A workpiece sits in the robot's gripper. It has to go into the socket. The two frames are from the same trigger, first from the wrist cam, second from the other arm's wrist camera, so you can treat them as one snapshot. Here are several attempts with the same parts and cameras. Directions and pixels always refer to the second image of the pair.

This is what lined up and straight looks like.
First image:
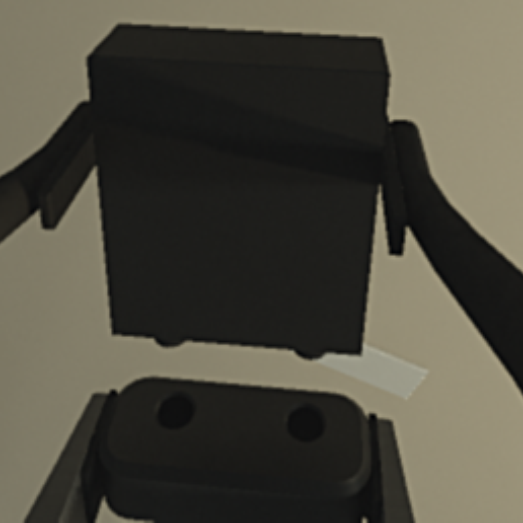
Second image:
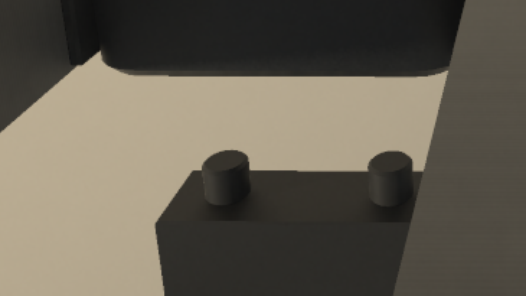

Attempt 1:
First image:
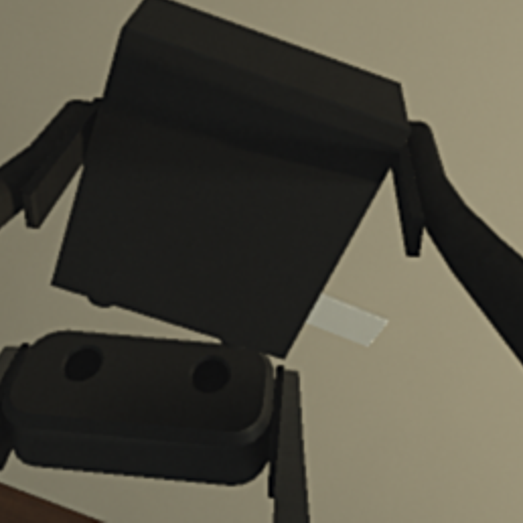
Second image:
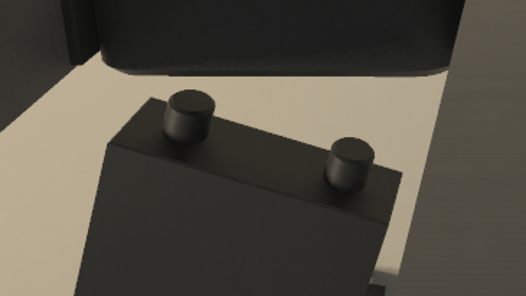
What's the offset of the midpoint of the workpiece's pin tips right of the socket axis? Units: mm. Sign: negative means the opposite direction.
-5.3

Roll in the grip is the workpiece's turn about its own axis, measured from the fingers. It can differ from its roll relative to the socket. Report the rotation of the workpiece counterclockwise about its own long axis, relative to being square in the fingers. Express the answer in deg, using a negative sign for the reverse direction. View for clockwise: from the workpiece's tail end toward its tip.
0

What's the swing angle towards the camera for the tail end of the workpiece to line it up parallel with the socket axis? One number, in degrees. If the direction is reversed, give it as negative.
7

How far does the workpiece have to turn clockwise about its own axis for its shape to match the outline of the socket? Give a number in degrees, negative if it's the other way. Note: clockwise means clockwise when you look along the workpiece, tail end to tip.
0

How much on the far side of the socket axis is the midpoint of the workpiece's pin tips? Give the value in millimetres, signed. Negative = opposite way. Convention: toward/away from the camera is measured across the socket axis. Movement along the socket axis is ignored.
3.2

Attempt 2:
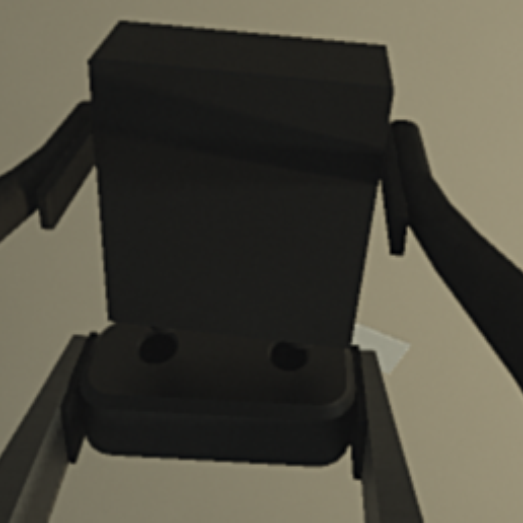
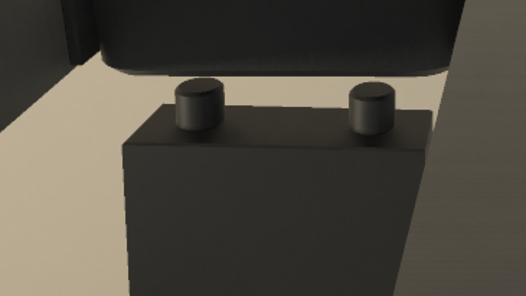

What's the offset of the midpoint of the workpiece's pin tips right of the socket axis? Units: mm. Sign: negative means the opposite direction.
-2.6

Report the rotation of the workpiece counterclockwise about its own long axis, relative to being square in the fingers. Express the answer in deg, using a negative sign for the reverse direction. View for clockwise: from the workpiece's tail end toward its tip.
0

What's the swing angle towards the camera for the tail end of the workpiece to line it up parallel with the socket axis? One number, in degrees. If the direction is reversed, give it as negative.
-4

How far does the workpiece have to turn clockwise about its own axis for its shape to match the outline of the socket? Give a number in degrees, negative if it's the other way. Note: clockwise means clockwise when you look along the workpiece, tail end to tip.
-2

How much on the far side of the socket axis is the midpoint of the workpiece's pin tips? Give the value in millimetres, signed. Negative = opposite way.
-0.2
